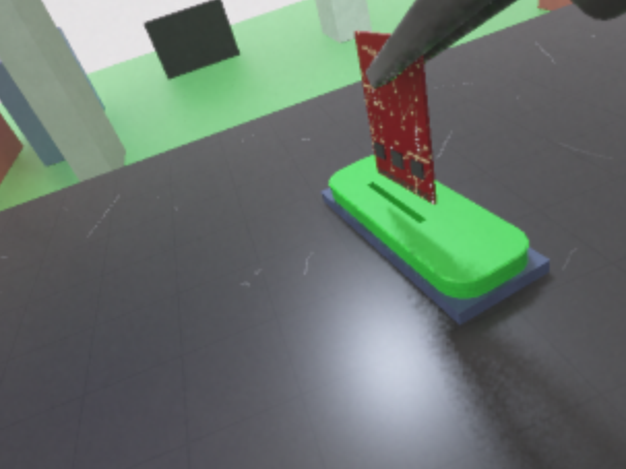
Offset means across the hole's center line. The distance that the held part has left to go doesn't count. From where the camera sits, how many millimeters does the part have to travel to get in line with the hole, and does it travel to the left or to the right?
5 mm, to the left
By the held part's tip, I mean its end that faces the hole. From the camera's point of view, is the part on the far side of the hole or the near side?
The near side
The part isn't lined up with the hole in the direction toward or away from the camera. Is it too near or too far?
Too near
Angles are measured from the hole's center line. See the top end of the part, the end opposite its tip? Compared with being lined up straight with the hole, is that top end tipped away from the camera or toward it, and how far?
Away from the camera, 4.7 degrees.
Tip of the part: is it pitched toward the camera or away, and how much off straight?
Toward, 4.7°
